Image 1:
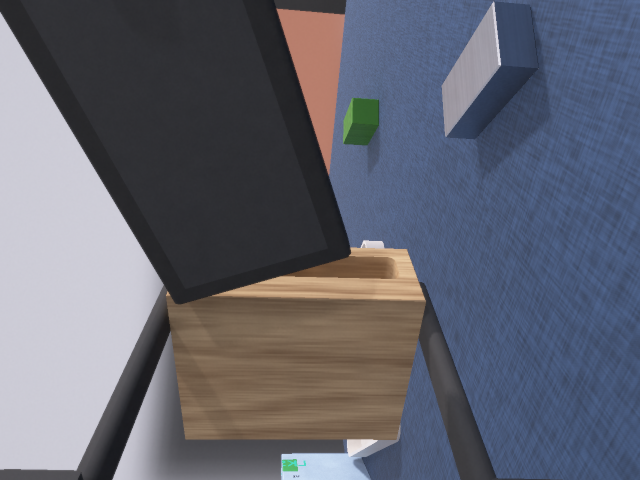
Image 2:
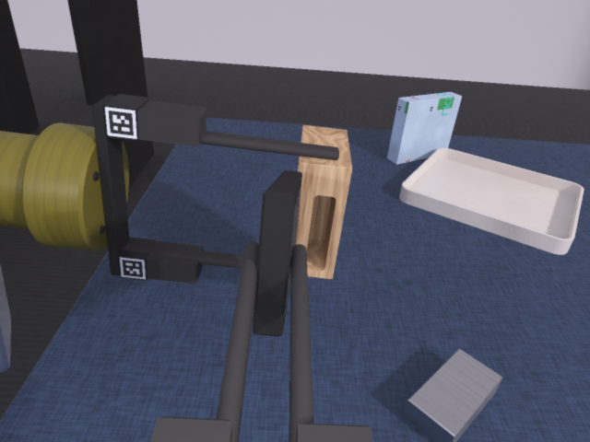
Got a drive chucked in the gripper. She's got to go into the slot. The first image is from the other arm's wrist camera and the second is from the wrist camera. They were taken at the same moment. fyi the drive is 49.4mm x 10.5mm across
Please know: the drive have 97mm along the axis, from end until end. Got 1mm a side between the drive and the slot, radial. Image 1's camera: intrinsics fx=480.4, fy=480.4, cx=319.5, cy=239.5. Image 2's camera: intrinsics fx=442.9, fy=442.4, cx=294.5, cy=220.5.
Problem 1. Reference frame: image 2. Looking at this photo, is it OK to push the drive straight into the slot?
Not yet. Tilt the drive's rear end 20 degrees away from the camera, pivoting on its leading end. Shift the drive 18 mm right and 17 mm away from the camera. Then guide it straight in.

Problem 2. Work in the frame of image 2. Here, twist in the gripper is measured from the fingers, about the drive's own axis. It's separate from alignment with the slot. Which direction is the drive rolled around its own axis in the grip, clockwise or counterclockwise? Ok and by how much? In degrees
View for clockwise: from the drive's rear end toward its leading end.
clockwise, 1 degree

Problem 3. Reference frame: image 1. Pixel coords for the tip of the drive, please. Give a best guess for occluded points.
[263, 272]

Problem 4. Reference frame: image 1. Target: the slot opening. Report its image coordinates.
[317, 265]

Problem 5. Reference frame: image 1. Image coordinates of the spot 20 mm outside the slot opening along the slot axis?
[321, 210]

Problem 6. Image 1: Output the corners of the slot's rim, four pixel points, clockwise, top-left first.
[238, 253], [394, 257], [401, 279], [234, 275]

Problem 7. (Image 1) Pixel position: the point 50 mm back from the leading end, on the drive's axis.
[183, 95]

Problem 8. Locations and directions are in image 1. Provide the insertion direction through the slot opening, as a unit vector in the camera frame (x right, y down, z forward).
[-0.06, 0.86, 0.51]

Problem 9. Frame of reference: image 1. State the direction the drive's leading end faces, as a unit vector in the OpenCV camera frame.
[0.28, 0.80, 0.52]

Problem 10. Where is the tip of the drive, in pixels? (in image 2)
[288, 216]

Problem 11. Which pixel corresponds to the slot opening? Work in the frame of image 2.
[319, 235]

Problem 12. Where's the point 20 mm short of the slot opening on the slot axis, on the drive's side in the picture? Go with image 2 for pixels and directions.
[319, 254]

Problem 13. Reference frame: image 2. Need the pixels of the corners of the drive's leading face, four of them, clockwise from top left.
[284, 172], [300, 173], [292, 258], [277, 257]

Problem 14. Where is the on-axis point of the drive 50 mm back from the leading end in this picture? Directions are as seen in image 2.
[282, 236]

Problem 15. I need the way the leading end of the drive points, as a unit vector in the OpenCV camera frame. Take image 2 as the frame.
[0.04, -0.18, 0.98]

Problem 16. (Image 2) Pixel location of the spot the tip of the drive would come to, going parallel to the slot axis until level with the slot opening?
[290, 207]

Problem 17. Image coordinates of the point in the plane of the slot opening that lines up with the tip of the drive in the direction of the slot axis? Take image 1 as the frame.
[263, 301]

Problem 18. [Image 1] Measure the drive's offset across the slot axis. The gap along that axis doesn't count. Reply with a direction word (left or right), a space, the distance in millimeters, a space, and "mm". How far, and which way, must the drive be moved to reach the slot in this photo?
right 16 mm

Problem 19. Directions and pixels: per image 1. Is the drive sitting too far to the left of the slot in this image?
Yes
